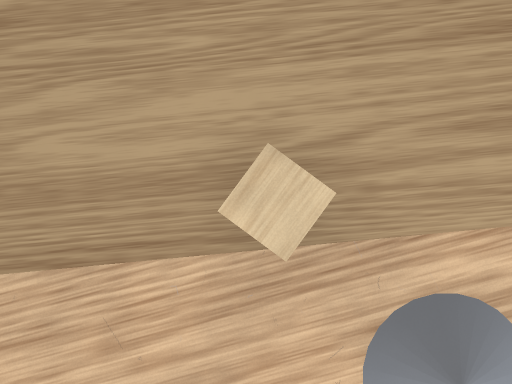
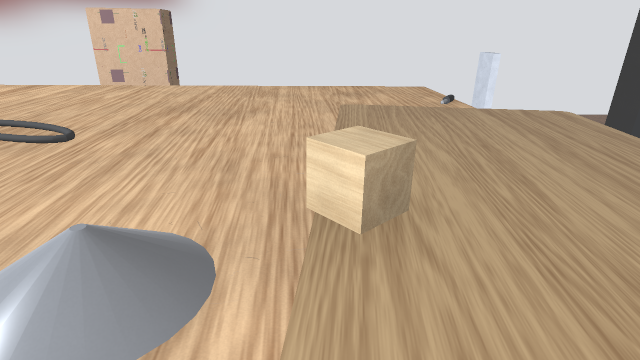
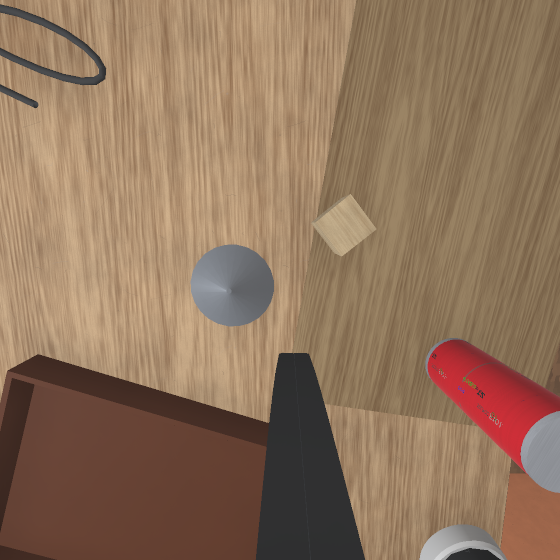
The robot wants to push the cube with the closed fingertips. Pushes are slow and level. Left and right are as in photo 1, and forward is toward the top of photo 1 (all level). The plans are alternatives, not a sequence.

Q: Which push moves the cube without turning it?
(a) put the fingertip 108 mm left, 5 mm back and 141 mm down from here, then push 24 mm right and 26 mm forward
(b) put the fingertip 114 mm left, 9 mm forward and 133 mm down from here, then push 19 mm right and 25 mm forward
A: (a)

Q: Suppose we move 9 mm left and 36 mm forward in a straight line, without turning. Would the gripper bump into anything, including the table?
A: No

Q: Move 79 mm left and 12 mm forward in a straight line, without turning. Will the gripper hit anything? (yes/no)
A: no
